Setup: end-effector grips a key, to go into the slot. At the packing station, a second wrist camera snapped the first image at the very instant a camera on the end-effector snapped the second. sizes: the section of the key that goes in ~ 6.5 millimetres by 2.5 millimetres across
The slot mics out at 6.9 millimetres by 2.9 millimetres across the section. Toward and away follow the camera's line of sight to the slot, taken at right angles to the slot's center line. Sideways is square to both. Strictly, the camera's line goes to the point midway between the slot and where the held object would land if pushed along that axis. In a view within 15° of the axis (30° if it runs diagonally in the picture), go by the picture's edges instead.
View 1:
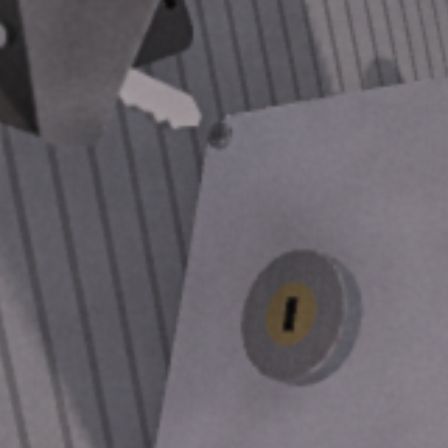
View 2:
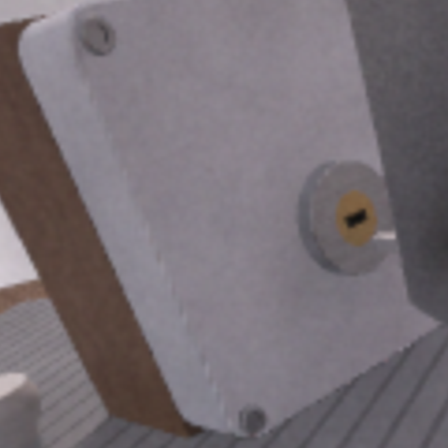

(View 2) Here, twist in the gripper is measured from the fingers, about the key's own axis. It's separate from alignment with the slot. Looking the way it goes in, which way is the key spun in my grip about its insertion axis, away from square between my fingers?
Clockwise
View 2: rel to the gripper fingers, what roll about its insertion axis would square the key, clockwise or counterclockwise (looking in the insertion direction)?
counterclockwise
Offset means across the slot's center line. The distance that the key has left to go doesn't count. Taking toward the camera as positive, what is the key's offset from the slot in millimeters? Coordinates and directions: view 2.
25.5 mm
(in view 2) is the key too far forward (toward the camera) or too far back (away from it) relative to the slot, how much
too far forward, 25.5 mm
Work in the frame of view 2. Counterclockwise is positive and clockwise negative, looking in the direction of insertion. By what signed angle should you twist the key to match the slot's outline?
+11°
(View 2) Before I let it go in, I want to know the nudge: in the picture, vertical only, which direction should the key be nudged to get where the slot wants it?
Up
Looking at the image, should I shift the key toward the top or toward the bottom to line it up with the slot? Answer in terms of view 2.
Shift it toward the top of the image.
